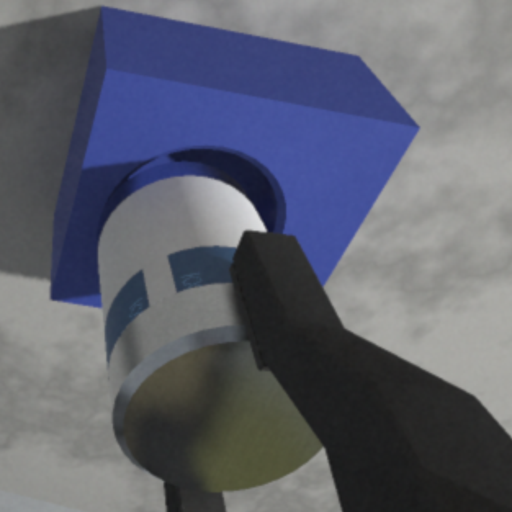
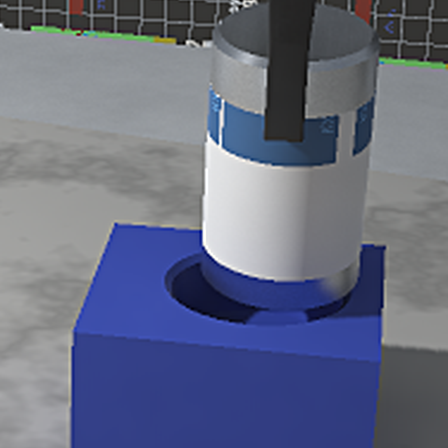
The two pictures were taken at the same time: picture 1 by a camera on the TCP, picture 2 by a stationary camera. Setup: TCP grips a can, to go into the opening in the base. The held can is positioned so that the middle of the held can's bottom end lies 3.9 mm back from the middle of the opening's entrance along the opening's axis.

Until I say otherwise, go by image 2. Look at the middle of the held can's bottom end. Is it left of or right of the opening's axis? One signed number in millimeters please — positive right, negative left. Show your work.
Leading end at (278,274), opening at (257,284)
Gap along the axis ≈ 3.9 mm
Pushed straight in, it lands at (277,287)
Its miss has a component of 20.7 px right
Scale that way ≈ 3.6 px/mm
Offset = 20.7 / 3.6 = 5.8 mm
Answer: 5.8

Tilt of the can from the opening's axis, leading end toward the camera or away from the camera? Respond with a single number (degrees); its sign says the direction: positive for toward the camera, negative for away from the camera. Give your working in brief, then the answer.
If it were straight, the can would be seen about 65° from end-on
It's seen about 59° from end-on
Its back end leans 65 - 59 = 6° toward the camera, so its leading end points away from the camera
Answer: -6
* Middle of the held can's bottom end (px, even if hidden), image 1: (173,231)
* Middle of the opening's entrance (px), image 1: (191,228)
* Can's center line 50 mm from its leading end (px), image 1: (205,341)
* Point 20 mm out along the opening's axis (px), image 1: (201,271)
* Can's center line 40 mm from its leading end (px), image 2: (287,149)
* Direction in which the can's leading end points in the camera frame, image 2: [0.03, 0.87, 0.49]
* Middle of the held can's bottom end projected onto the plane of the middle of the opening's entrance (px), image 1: (172,223)
